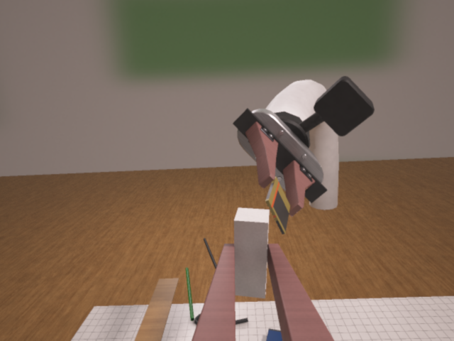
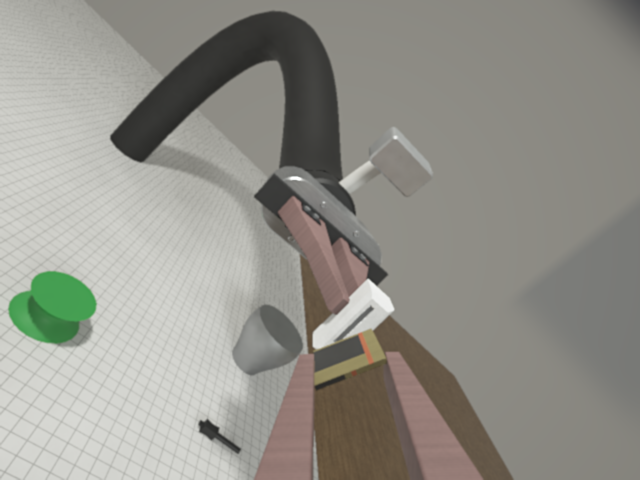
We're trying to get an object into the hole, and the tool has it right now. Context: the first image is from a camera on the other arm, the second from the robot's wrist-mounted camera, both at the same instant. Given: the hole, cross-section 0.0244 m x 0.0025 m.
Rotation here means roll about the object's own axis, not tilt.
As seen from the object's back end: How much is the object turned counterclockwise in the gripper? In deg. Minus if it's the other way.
+20
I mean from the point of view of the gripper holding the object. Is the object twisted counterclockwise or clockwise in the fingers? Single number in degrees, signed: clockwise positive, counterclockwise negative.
-20
